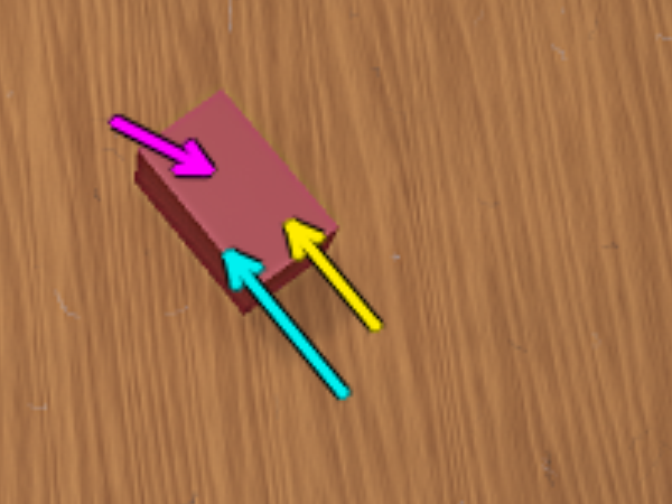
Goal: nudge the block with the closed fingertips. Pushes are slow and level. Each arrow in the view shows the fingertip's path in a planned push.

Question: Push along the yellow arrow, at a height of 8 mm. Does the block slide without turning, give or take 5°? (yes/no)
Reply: no
